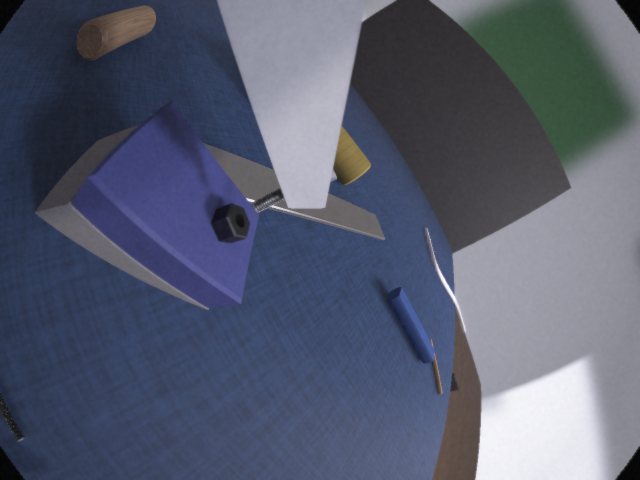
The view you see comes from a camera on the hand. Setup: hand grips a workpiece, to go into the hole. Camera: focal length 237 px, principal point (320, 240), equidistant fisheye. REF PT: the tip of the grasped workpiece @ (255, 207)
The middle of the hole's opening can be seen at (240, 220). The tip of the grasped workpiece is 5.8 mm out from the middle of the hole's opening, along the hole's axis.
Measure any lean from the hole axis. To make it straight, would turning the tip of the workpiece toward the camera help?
No
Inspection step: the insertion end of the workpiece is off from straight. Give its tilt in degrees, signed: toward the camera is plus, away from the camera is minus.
10°
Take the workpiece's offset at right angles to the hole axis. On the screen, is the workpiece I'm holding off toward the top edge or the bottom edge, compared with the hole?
top
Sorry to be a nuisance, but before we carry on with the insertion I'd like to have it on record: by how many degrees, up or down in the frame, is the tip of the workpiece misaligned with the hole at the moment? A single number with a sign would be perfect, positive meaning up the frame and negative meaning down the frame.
-8°
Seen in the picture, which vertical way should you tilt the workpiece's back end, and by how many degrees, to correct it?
Down, 8°
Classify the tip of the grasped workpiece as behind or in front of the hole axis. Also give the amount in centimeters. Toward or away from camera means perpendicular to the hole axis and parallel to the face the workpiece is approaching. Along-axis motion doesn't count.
in front, 0.09 cm
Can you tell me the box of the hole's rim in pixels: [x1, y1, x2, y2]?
[235, 213, 244, 227]
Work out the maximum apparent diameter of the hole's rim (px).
15 px
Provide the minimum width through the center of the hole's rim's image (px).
8 px
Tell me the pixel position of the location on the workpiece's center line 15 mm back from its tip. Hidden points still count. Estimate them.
(314, 177)
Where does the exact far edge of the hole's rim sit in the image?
(243, 219)
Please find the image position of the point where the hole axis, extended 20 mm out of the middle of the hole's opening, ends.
(316, 195)
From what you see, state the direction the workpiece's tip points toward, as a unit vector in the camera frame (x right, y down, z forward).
[-0.90, 0.40, 0.15]
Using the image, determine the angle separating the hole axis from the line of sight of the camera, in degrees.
56°
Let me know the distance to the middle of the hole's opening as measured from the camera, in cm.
5.9 cm
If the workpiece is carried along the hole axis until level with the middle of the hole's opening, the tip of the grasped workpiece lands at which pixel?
(236, 214)
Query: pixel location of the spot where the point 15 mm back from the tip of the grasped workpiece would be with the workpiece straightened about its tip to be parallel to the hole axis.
(316, 187)
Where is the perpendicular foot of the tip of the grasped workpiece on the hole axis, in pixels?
(259, 213)
